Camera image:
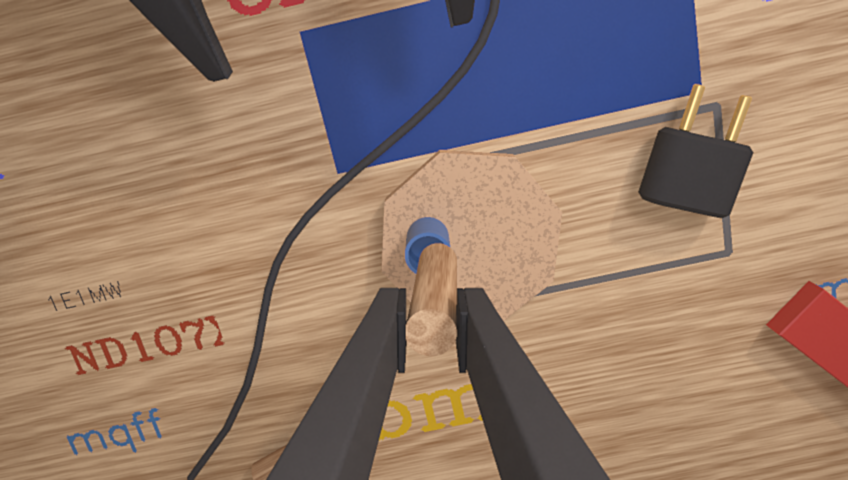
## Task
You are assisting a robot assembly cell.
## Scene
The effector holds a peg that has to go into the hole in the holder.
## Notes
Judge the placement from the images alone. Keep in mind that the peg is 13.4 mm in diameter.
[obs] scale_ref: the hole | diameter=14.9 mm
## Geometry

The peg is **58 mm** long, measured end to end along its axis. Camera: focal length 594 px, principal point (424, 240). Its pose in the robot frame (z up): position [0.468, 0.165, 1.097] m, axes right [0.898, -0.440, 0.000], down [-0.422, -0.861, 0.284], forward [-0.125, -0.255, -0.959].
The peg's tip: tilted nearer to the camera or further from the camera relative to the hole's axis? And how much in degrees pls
further, 0.1 deg

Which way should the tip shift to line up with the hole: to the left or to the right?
left

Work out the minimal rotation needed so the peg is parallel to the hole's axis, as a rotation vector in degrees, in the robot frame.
[1, 3, 0]

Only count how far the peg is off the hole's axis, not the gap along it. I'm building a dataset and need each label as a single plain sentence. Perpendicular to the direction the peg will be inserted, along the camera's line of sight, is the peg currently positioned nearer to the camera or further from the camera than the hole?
It is positioned nearer to the camera.

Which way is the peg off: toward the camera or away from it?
Toward the camera, 2 mm.

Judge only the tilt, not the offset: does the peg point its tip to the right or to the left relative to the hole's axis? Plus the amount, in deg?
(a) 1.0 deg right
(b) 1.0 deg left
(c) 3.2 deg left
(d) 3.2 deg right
d

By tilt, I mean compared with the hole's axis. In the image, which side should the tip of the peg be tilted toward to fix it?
Left

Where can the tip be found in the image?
(438, 261)

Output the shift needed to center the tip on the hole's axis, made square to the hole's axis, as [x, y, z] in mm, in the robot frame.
[-3.9, -0.1, 0.0]

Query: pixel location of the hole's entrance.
(428, 255)

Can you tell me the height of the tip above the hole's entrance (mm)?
13 mm

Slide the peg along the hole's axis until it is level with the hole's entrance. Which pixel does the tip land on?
(437, 250)

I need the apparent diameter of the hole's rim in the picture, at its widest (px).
40 px

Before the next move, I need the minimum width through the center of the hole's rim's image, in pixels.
38 px

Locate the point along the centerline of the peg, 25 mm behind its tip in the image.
(435, 287)

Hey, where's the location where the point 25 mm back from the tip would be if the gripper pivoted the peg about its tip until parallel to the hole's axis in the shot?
(440, 287)

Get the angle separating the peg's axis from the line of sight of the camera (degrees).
18.8 deg
